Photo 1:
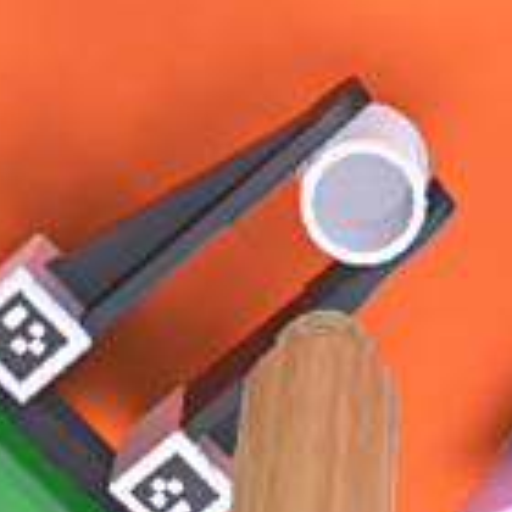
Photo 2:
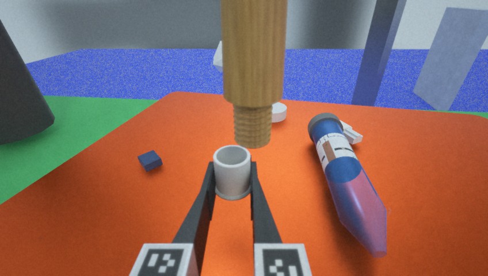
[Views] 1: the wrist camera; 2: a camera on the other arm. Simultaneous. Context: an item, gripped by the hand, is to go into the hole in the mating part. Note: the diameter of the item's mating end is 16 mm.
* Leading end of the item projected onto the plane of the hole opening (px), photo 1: (328,311)
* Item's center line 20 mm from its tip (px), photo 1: (321,407)
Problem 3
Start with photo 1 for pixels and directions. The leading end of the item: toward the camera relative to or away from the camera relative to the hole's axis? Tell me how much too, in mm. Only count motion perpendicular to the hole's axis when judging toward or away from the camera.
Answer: Away, 19 mm
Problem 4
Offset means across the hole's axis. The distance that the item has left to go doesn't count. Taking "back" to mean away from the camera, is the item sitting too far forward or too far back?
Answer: too far back
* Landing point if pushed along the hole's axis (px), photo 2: (251,175)
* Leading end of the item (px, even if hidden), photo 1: (325,356)
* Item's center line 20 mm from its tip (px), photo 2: (253,95)
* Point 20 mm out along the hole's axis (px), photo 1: (363,239)
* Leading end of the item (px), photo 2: (252,139)
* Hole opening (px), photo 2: (231,155)
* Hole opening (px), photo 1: (363,203)
